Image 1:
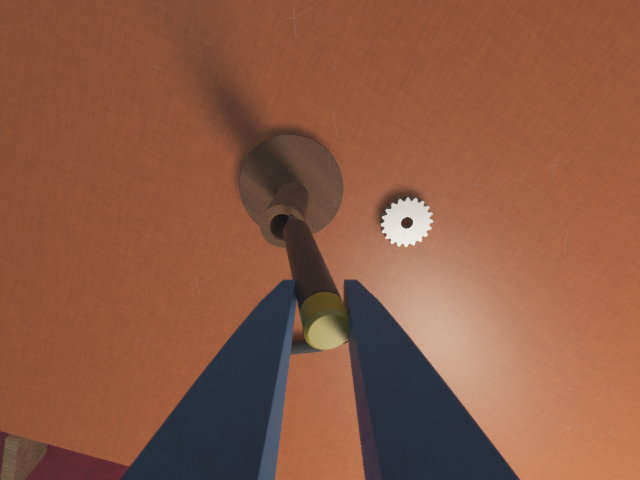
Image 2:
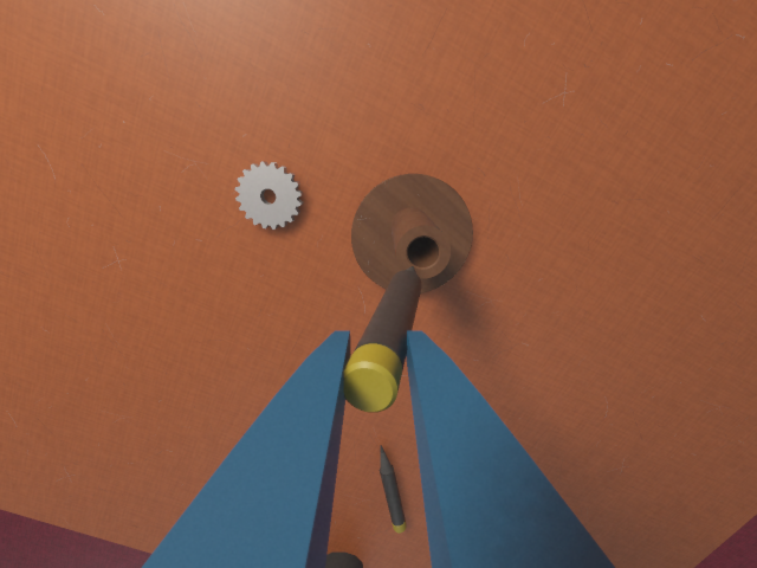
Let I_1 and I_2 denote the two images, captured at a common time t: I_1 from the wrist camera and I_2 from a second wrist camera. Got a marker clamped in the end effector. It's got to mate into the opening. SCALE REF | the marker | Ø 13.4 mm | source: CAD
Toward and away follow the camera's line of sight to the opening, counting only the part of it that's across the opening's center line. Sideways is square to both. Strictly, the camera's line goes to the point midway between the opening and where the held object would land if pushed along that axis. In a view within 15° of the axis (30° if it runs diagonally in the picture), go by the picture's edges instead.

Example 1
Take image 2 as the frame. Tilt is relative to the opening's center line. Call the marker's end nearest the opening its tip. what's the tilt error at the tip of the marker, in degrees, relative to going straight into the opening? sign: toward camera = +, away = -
-5.5°
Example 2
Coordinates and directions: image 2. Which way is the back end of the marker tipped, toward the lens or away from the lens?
Toward the lens
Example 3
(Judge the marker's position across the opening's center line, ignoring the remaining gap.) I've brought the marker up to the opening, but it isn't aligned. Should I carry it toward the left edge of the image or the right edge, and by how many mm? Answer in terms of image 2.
The right edge, 7.8 mm
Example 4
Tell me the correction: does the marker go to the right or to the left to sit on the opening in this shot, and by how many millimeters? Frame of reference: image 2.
To the right, 7.8 millimeters
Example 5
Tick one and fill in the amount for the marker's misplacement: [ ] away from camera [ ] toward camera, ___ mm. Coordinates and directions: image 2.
Away from camera, 4.8 mm
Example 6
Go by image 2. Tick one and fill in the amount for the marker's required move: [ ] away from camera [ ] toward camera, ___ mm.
Toward camera, 4.8 mm
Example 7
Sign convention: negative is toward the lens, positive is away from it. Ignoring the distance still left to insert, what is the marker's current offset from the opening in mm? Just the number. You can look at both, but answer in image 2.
4.8
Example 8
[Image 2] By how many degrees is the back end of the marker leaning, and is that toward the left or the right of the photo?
9.7°, toward the left.
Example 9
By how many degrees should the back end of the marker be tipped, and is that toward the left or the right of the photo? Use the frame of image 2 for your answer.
9.7°, toward the right.
